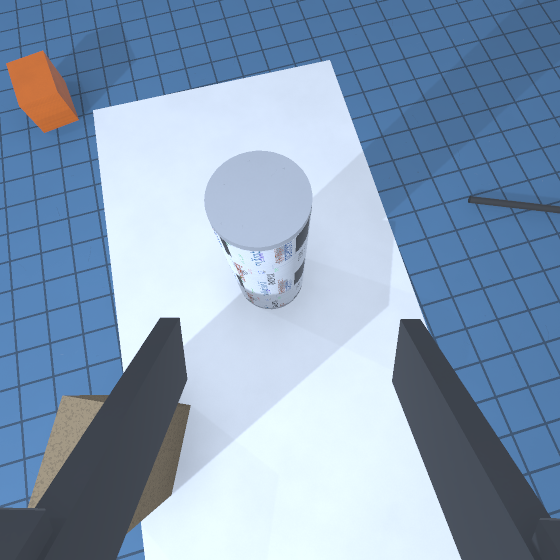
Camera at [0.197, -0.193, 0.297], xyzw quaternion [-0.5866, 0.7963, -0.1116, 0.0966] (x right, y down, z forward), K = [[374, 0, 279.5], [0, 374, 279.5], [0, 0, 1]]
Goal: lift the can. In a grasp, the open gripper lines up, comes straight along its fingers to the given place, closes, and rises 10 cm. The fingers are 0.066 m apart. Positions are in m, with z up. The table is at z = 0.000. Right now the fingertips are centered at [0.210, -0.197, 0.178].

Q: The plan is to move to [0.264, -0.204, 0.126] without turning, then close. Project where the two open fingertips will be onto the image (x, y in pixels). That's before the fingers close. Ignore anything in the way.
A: [201, 250] and [336, 250]

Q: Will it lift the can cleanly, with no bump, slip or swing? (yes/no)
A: no

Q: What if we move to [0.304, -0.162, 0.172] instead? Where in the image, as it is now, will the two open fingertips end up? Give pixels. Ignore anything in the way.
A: [49, 146] and [215, 145]

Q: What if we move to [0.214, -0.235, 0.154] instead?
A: [293, 315] and [465, 316]

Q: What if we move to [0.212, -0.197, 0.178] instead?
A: [183, 340] and [392, 342]

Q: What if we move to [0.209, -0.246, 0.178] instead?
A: [331, 303] and [537, 304]

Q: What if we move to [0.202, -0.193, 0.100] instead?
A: [220, 382] and [350, 383]

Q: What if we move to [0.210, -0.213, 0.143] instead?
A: [245, 345] and [408, 346]

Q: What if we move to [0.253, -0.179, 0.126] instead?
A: [157, 284] and [295, 284]

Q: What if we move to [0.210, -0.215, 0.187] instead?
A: [233, 325] and [459, 327]
